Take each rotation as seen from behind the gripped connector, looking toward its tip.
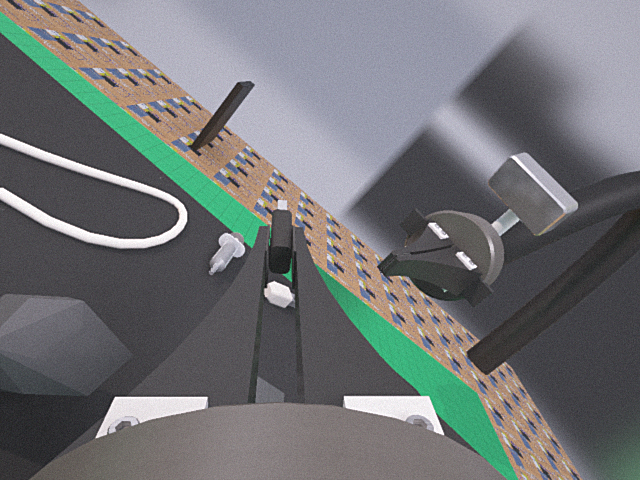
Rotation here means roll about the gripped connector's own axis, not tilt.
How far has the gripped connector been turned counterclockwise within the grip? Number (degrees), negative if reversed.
-3
